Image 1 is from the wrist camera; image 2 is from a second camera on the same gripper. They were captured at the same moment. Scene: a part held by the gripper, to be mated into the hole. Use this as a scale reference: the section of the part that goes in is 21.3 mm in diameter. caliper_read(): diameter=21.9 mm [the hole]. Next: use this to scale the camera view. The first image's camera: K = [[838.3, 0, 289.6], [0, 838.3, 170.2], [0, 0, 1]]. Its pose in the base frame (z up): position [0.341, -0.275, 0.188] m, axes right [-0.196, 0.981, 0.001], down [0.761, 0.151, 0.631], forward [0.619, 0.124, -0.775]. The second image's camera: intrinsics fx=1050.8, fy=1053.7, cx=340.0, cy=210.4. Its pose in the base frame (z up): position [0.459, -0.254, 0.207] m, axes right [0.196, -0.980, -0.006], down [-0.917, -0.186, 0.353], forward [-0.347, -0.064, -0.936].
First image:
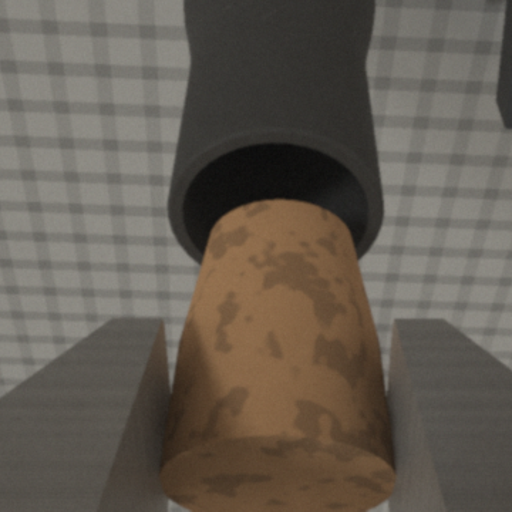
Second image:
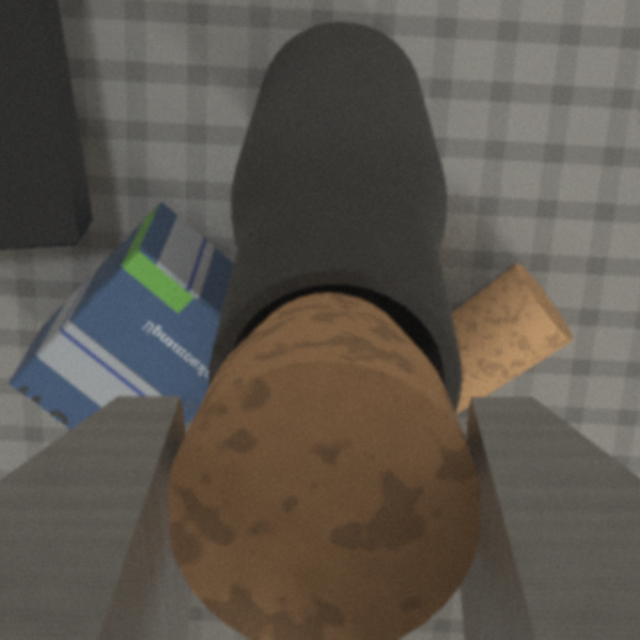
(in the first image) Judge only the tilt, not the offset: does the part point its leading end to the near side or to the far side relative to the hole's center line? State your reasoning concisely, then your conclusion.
If it were straight, the part would be seen about 44° from end-on
It's seen about 54° from end-on
Its tail end leans 54 - 44 = 10° to the far side, so its leading end points to the near side
So: Near side

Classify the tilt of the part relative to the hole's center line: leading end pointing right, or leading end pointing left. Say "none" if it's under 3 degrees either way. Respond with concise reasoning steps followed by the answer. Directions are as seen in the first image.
Leading end at [280, 244]
20 mm back along its center line: [278, 405]
If it were straight, that would be at [279, 387]
The difference has a component of 0.1 px left
At about 10.03 px/mm, that's 0.1 / 10.03 = 0.0 mm
Its tail end leans asin(0.0 / 20) = 0° that way
So: none

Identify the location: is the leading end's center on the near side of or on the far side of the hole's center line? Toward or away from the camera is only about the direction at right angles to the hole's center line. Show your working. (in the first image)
The first image: leading end at [280, 244], hole at [275, 216]
The second image: leading end at [329, 376], hole at [335, 383]
Let g be the gap along the axis, d the offset away from the first image's camera, and s the offset to the right in the first image
s ≈ 0.6 mm
In the first image it looks 3.2 mm out along the axis: 0.67 g + 0.74 d = 3.2
In the second image it looks -0.7 mm out along the axis: 0.5 g - 0.87 d = -0.7
Solving: g = 2.4 mm, d = 2.2 mm
So: Far side

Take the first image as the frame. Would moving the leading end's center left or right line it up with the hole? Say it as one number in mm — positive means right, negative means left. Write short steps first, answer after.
Leading end at [280, 244], hole at [275, 216]
Gap along the axis ≈ 2.4 mm
Pushed straight in, it lands at [280, 230]
Its miss has a component of 5.3 px right
Scale that way ≈ 8.46 px/mm
Offset = 5.3 / 8.46 = 0.6 mm
So: -0.6
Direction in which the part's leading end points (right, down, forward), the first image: [0.00, -0.75, 0.66]
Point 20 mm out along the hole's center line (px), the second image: [332, 507]
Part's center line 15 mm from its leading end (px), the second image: [326, 438]
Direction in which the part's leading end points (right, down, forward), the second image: [0.00, -0.19, 0.98]
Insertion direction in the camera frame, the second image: [0.01, -0.35, 0.94]
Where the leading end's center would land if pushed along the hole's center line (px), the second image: [329, 364]

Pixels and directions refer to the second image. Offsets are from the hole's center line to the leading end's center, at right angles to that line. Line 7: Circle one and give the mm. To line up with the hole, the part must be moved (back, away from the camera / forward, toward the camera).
Back, away from the camera, 2.2 mm
